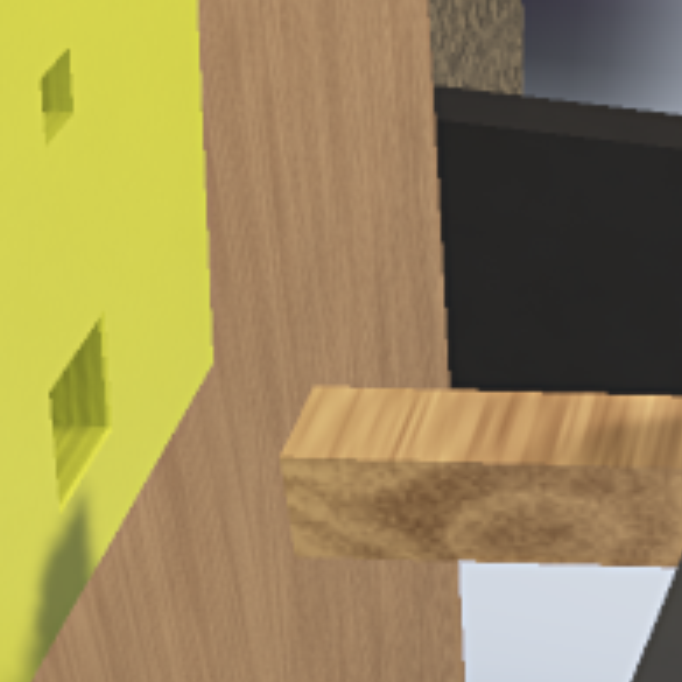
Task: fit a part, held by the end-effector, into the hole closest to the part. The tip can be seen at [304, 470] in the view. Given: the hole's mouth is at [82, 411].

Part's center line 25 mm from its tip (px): [650, 480]
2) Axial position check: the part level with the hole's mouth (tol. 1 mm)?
No
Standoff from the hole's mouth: 16 mm
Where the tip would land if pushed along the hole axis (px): [81, 445]
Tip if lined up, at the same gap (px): [306, 437]
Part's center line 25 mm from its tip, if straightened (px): [650, 510]
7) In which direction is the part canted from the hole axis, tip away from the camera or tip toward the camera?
Away
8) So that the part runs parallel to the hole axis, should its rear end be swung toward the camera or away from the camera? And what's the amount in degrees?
Away, 4°
